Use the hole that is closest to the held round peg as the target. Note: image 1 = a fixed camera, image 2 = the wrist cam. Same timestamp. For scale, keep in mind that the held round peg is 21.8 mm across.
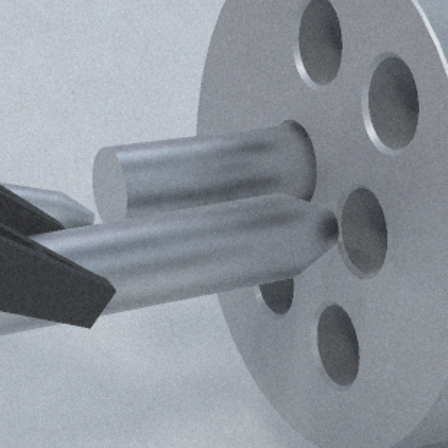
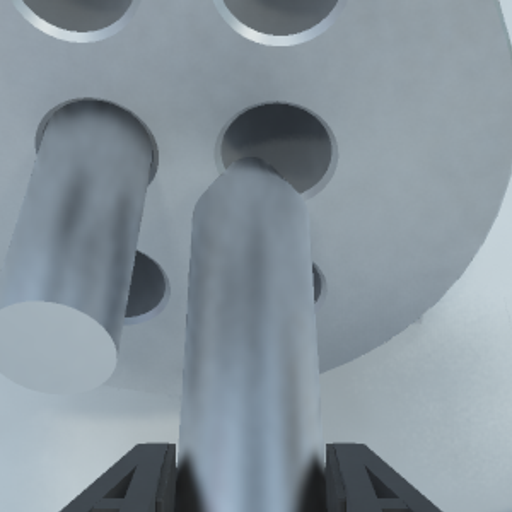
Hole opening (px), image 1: (360,231)
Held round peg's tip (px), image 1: (327,227)
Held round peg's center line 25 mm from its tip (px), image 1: (243,243)
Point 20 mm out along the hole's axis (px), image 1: (292,242)
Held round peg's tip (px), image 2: (250,179)
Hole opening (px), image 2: (276,156)
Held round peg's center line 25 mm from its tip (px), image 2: (250,265)
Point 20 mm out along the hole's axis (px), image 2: (274,220)
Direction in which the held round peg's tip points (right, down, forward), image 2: [0.00, -0.77, 0.64]
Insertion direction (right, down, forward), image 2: [0.04, -0.76, 0.65]
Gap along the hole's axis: 7 mm
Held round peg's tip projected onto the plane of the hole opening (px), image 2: (252,158)
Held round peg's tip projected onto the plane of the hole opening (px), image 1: (350,224)
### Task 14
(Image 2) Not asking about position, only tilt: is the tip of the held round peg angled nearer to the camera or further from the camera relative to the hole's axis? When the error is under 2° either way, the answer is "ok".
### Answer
ok
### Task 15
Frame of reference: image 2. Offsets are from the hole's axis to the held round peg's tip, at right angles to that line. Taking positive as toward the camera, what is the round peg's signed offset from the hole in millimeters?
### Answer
-1 mm
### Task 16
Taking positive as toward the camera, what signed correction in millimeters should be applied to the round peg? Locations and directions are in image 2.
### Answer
+1 mm
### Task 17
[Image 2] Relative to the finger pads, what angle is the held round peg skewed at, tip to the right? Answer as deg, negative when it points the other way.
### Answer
0
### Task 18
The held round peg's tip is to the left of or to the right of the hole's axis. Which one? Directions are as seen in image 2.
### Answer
Left
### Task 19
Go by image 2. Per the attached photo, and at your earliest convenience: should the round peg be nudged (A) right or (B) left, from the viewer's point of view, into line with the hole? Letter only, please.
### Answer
A
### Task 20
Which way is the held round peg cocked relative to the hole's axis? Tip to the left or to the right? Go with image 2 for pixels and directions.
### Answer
Left
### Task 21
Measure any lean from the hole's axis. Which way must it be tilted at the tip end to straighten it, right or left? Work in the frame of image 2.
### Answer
right
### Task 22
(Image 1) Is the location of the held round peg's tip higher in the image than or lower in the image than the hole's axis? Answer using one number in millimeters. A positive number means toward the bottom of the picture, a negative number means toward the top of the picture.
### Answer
-2
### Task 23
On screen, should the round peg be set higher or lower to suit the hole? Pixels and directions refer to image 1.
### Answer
lower
